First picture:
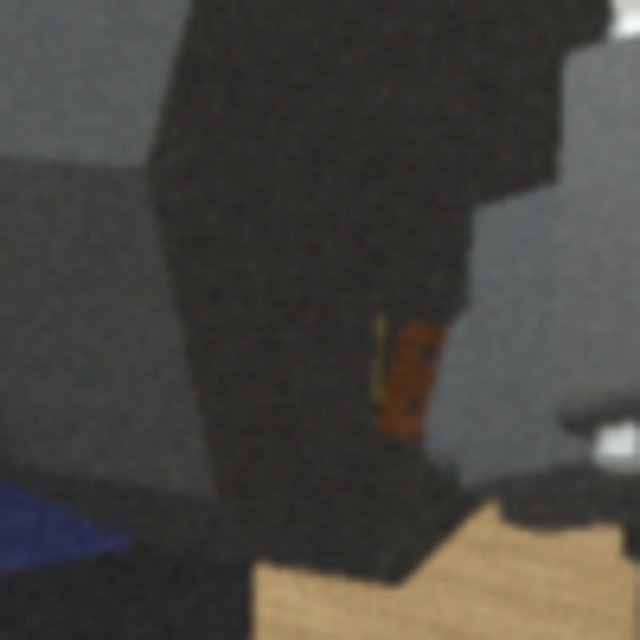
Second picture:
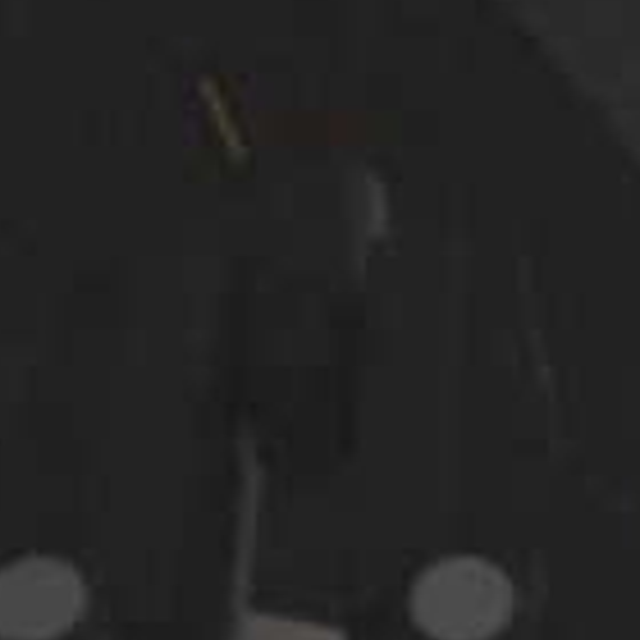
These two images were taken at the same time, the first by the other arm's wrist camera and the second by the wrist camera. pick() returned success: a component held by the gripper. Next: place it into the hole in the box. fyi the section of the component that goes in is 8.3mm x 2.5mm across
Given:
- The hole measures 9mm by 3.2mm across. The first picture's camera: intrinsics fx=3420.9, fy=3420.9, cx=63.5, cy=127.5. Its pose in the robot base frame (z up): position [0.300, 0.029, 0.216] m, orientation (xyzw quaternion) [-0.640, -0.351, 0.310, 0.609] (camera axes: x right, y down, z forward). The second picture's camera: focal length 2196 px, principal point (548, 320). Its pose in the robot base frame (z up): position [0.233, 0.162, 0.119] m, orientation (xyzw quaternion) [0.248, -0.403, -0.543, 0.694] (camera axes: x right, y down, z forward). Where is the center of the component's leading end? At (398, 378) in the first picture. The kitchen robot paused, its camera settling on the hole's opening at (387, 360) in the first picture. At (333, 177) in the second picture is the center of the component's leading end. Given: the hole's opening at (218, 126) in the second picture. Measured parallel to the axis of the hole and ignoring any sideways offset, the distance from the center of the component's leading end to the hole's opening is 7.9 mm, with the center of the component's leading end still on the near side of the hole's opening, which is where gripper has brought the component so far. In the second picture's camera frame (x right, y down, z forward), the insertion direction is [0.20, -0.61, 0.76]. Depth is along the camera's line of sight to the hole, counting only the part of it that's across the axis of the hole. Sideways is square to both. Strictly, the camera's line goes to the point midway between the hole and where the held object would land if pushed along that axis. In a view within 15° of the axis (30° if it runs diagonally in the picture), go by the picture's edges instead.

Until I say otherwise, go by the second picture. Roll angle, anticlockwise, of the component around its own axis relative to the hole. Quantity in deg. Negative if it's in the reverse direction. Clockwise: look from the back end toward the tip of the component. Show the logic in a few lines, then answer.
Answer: Across its tip, its midline runs from (313, 177) to (353, 177)
Matched to the hole, that would run from (314, 182) to (352, 172)
So it's rolled about 17° clockwise
So: -17
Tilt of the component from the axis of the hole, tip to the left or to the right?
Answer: left
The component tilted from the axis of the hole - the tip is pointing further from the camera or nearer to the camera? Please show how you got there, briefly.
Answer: Tip at (333, 177)
20 mm back along its center line: (303, 368)
If it were straight, that would be at (234, 382)
The difference has a component of 38.8 px nearer to the camera
At about 13.18 px/mm, that's 38.8 / 13.18 = 2.9 mm
Its back end leans asin(2.9 / 20) = 8° that way, so its tip points further from the camera
So: further
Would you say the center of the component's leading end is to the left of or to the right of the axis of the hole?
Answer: right
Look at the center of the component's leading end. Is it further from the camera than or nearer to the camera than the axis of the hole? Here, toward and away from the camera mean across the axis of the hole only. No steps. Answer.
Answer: nearer
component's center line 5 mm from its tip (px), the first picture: (449, 387)
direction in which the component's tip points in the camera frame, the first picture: [-0.63, -0.08, 0.77]
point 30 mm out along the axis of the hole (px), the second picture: (51, 419)
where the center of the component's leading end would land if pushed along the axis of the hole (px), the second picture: (366, 108)
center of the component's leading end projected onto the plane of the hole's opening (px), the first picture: (307, 366)
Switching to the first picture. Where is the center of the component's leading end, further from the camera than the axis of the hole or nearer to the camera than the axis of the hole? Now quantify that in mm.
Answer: 10.5 mm nearer
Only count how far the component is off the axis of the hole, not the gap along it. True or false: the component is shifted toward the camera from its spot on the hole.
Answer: True
